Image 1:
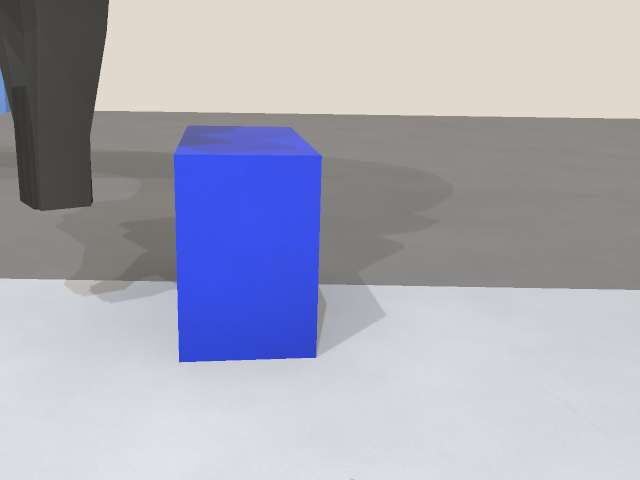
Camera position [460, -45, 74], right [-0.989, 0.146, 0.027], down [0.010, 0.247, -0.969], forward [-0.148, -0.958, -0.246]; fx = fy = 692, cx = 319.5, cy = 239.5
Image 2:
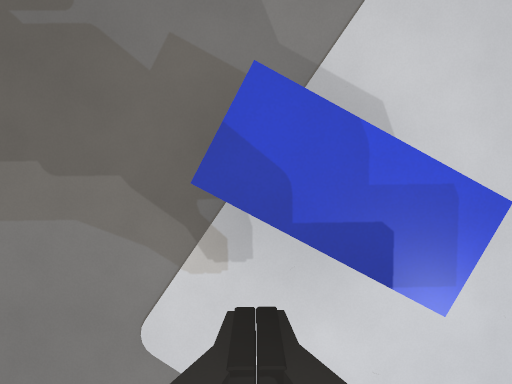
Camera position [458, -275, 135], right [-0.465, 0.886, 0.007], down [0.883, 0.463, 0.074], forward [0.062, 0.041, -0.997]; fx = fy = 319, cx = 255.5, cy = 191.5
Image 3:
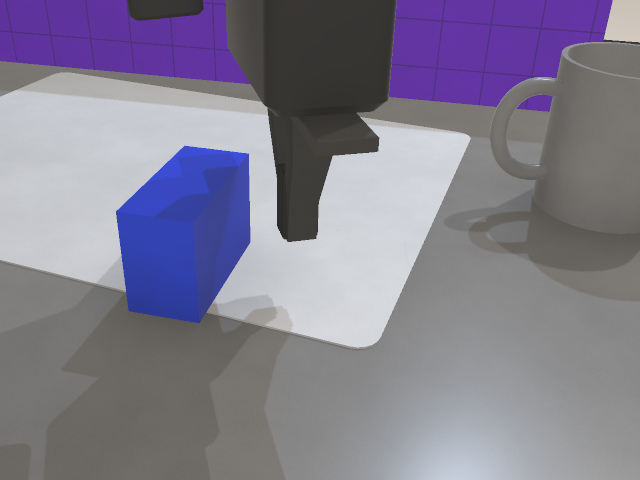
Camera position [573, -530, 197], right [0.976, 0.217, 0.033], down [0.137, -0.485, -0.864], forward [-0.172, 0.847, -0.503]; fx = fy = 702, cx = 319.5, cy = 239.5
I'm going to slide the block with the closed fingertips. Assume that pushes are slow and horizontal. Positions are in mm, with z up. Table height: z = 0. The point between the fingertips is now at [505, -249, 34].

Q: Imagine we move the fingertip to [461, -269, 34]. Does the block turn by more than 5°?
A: Yes

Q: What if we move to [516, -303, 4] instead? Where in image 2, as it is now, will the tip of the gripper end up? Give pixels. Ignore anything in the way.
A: [128, 260]

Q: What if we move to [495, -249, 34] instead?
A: [270, 304]
